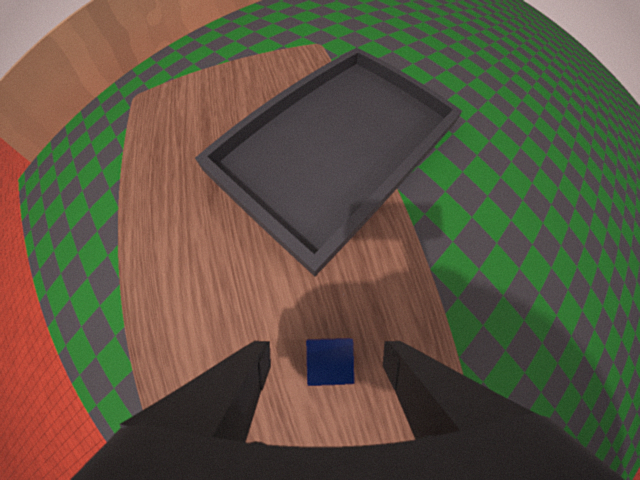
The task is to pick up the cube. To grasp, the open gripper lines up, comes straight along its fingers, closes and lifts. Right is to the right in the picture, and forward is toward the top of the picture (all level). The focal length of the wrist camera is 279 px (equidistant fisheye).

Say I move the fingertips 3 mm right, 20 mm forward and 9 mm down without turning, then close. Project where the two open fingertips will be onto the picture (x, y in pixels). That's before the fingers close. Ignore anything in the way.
(278, 318) and (383, 318)

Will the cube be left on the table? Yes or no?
Yes
